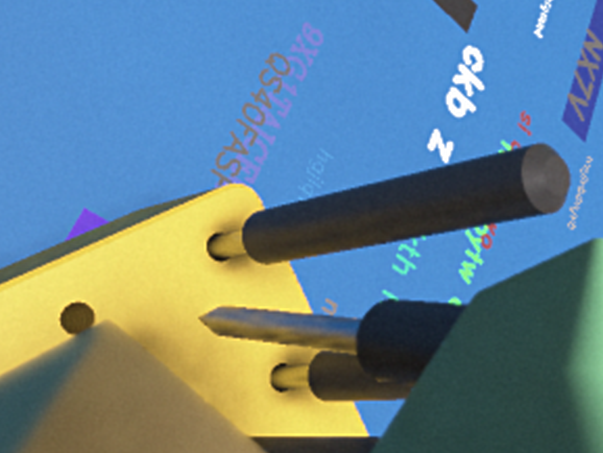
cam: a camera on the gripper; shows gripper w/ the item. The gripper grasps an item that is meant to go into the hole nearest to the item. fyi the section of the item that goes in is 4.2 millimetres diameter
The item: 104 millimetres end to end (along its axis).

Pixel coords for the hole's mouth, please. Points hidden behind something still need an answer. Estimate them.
[77, 318]

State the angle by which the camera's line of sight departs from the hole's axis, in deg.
24

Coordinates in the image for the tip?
[200, 318]

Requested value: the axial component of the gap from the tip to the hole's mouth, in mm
25.2

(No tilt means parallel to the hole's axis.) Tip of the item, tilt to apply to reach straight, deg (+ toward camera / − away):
3°

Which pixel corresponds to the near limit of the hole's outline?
[60, 321]

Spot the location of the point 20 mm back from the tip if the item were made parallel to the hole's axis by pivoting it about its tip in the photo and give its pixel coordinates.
[285, 306]

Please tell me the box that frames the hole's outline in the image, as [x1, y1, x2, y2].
[59, 301, 95, 335]

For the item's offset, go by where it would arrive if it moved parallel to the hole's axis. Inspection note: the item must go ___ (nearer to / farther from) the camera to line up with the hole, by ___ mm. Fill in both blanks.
Nearer to, 5.0 mm

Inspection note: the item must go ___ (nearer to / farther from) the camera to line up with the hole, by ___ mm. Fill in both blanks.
Nearer to, 5.0 mm

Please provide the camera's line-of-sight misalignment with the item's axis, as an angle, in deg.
28

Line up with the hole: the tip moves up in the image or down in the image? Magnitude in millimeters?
2.4 mm up

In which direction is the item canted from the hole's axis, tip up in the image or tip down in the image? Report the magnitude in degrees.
7° up

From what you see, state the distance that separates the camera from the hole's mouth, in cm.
16.0 cm

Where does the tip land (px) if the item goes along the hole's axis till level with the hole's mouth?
[112, 329]
